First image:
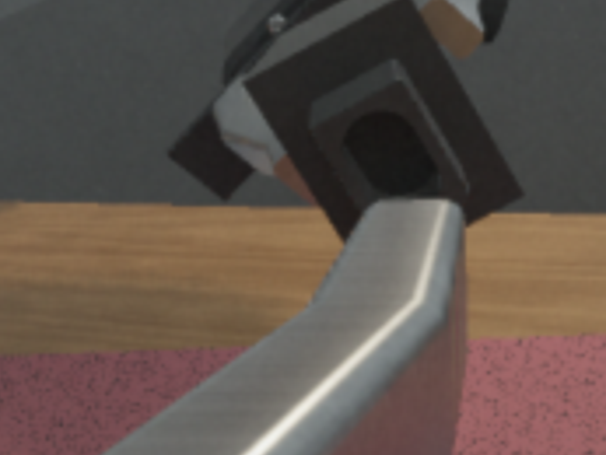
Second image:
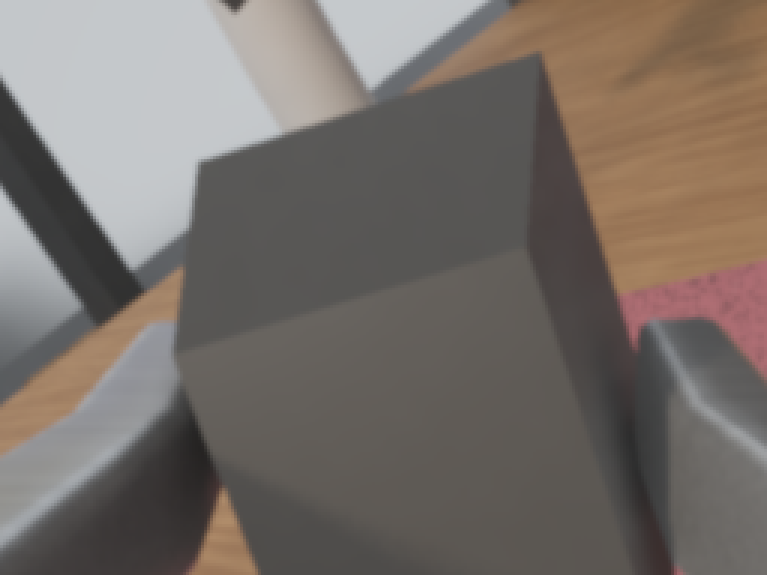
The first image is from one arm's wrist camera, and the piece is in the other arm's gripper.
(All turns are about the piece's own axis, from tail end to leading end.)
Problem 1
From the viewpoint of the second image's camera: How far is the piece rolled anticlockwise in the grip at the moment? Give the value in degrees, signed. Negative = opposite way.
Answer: 18
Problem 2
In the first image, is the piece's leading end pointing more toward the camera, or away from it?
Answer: toward
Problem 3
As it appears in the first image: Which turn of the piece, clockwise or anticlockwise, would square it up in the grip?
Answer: anticlockwise
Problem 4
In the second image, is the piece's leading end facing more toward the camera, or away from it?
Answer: away
